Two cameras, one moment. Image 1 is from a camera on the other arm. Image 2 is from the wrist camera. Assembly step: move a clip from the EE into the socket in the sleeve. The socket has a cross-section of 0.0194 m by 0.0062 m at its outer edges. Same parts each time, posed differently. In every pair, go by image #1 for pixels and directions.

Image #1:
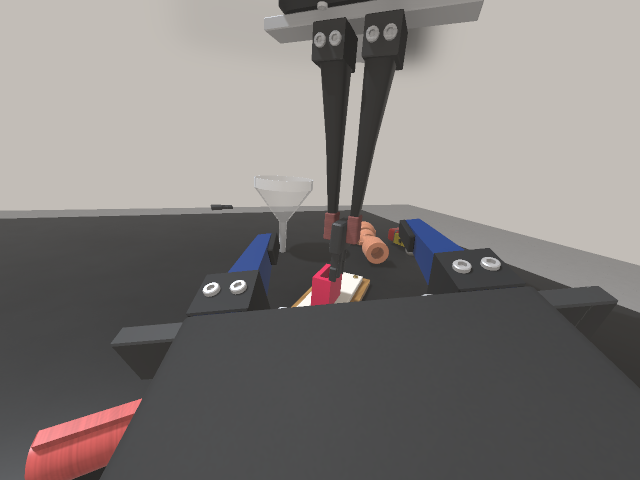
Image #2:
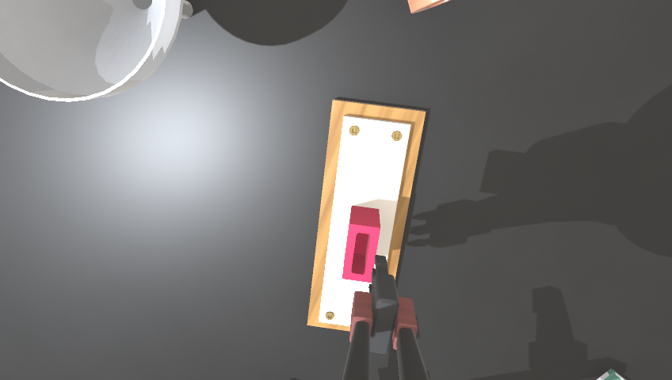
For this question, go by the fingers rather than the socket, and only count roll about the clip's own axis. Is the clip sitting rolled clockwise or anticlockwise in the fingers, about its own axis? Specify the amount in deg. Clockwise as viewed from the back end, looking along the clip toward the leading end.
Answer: clockwise, 2.0°
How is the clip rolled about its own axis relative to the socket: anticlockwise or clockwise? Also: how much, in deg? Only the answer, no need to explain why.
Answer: clockwise, 2.0°
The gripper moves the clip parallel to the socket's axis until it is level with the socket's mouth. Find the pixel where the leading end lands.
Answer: (336, 278)
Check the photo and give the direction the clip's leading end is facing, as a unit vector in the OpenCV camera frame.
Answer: [-0.10, 0.94, 0.32]

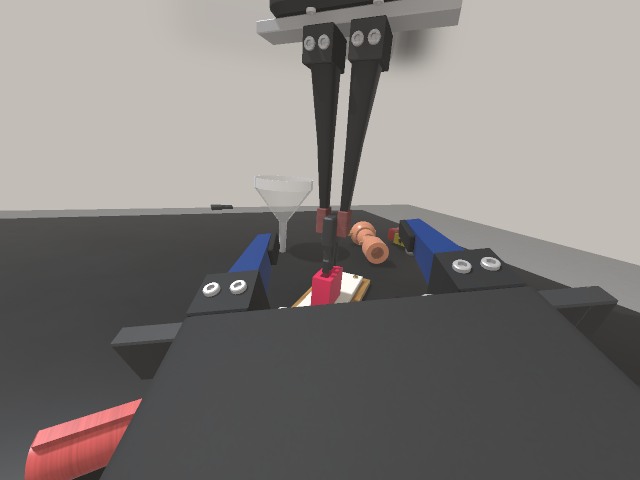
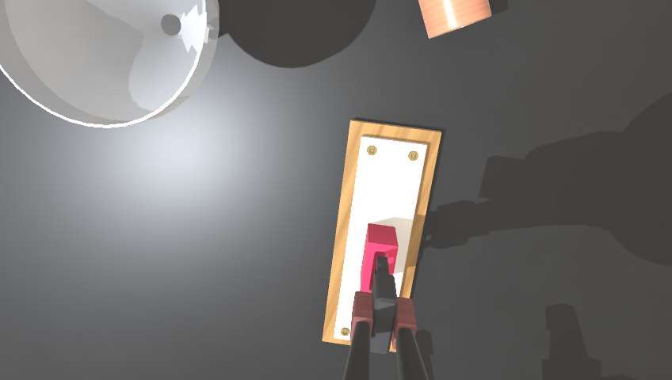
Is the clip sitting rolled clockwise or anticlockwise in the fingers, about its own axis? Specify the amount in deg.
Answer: 0.0°
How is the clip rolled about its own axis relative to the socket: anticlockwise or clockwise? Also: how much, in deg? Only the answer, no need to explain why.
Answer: 0.0°
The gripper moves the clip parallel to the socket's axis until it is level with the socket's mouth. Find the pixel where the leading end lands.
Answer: (329, 271)
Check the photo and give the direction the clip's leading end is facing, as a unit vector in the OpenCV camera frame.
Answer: [-0.07, 0.95, 0.32]

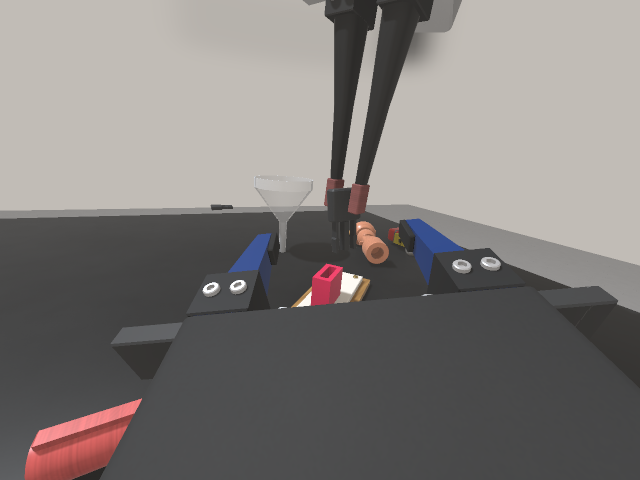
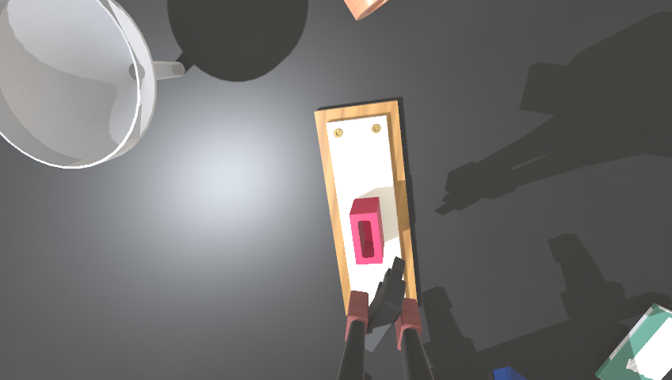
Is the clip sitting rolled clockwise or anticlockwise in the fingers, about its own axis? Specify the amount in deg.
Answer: clockwise, 18.8°
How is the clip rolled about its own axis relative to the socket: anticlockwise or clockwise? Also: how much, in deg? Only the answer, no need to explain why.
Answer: clockwise, 33.9°
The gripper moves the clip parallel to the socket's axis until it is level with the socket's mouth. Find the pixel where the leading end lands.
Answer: (341, 279)
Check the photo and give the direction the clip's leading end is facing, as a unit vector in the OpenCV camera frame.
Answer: [0.03, 0.96, 0.26]

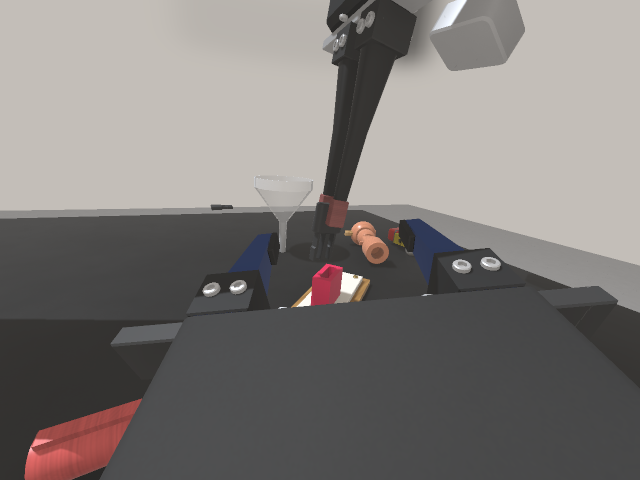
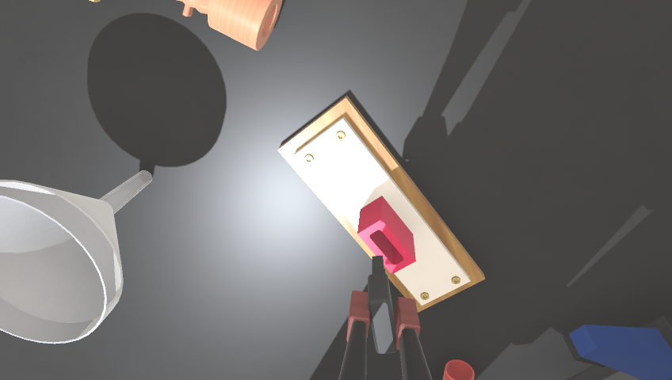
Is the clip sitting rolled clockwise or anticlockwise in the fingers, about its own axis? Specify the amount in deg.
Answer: anticlockwise, 17.1°
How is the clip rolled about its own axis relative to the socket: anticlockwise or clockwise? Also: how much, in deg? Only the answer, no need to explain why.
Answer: clockwise, 27.4°
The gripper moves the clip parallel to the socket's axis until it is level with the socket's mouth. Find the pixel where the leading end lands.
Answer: (319, 271)
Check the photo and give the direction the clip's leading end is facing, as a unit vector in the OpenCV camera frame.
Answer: [-0.21, 0.94, 0.27]

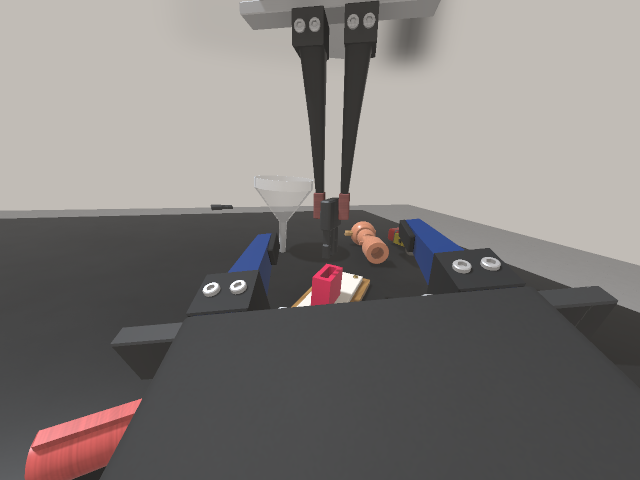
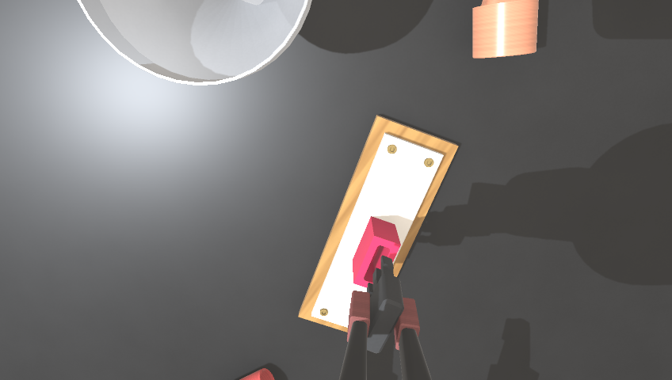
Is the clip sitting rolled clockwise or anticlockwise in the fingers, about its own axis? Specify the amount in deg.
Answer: clockwise, 15.5°
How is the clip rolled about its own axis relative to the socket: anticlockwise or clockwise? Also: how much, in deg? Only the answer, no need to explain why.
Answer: clockwise, 2.3°
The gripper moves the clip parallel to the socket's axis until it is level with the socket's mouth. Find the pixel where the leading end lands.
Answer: (328, 270)
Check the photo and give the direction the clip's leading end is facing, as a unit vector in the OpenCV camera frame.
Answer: [-0.01, 0.96, 0.29]

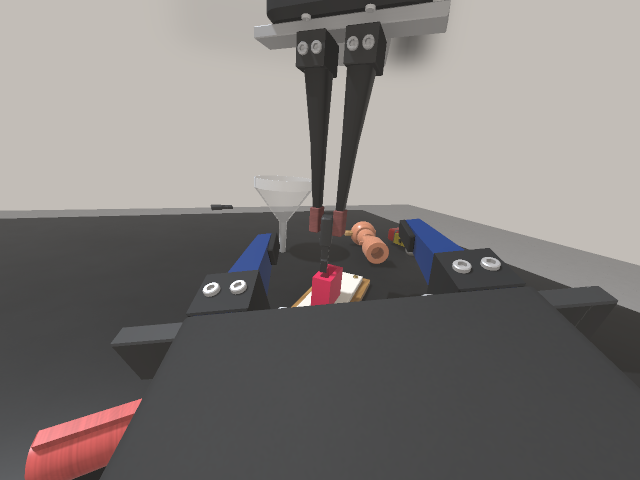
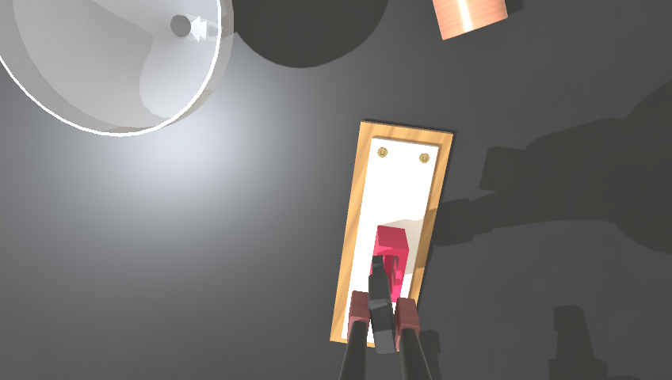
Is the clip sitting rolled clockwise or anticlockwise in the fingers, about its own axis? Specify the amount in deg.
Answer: anticlockwise, 16.4°
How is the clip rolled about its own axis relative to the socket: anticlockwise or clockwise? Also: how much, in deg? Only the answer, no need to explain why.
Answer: anticlockwise, 16.7°
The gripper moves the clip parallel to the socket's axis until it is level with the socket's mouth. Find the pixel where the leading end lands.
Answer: (323, 269)
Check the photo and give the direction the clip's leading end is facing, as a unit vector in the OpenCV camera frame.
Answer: [-0.07, 0.95, 0.31]
